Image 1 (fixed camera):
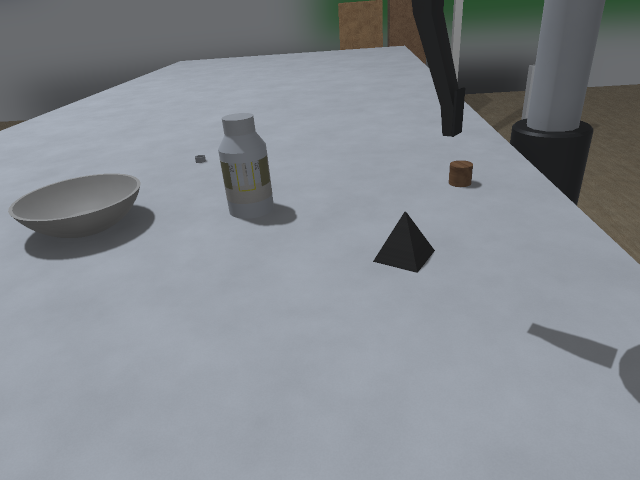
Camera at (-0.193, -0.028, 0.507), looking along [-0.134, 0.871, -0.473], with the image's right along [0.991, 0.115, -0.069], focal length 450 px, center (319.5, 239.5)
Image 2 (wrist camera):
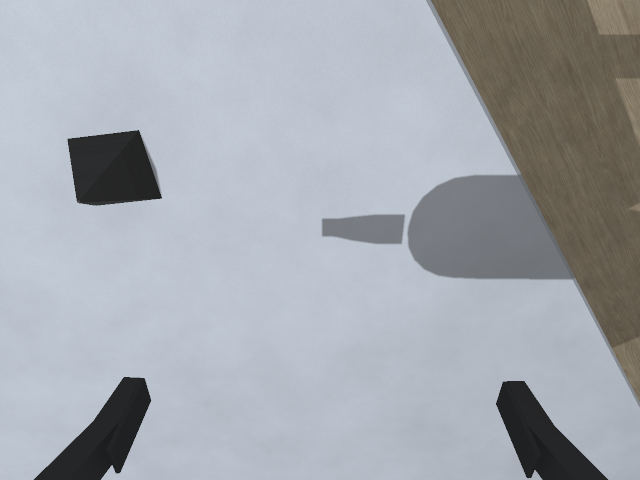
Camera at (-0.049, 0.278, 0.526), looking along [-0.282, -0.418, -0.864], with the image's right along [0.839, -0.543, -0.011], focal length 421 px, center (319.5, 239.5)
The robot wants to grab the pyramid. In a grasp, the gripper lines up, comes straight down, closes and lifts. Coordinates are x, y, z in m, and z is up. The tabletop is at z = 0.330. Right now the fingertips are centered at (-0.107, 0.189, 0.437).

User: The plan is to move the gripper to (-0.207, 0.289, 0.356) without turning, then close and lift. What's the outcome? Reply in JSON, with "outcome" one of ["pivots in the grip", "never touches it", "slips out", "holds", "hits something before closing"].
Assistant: {"outcome": "holds"}
